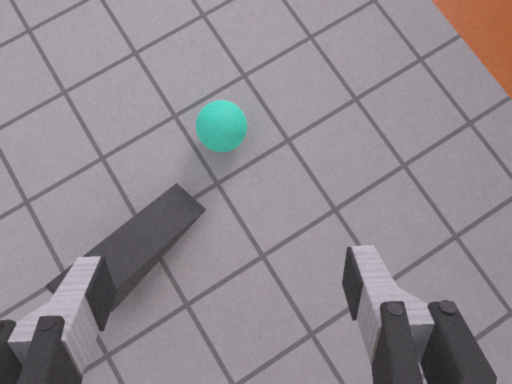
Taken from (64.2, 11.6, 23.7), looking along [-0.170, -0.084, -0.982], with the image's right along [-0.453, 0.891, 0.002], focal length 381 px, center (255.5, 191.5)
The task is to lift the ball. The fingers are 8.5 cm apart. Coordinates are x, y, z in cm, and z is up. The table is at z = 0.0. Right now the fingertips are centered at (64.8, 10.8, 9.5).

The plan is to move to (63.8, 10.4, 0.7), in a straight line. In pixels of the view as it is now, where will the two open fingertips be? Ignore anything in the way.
(169, 253) and (312, 247)

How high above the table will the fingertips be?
0.7 cm

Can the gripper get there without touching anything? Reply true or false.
false

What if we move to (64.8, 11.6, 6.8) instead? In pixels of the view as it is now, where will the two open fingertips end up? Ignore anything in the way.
(150, 282) and (348, 274)

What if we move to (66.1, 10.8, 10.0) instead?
(85, 311) and (331, 300)

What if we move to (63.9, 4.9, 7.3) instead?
(25, 193) and (219, 186)

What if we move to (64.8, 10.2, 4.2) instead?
(140, 267) and (309, 260)

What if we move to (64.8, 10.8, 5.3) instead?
(144, 272) and (323, 265)

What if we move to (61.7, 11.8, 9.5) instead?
(176, 212) and (401, 203)
